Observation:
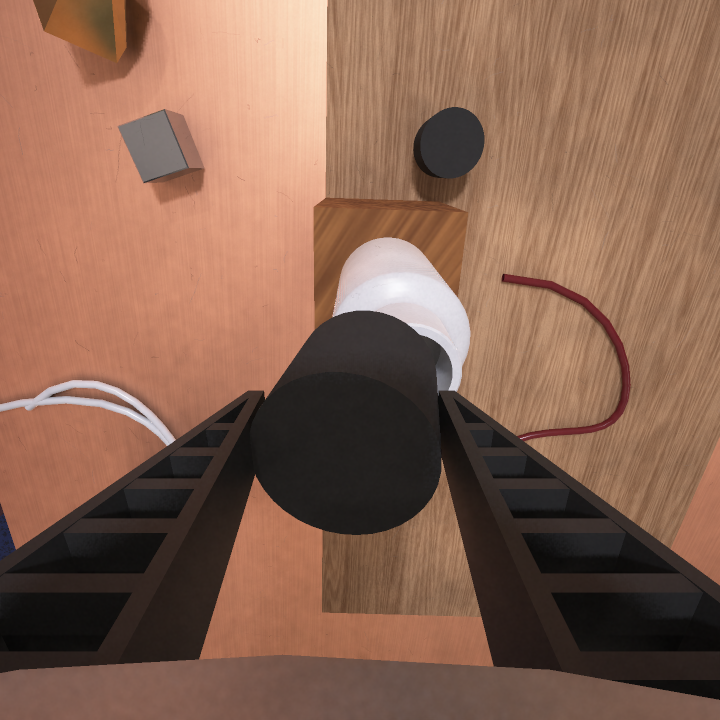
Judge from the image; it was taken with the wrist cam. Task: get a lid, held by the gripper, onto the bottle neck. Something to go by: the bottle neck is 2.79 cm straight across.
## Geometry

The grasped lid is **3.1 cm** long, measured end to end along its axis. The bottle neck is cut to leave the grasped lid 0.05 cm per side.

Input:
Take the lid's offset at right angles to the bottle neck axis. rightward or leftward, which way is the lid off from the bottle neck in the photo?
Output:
leftward
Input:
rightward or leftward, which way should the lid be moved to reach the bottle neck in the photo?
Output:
rightward
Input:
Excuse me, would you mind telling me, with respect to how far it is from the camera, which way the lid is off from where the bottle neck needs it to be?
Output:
Too near the camera
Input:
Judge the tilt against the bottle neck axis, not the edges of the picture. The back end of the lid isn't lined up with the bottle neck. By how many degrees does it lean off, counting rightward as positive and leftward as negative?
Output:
-8°
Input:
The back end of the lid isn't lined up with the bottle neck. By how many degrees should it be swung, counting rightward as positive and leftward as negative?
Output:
+8°
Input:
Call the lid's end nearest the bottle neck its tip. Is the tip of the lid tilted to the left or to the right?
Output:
The tip is tilted to the right.
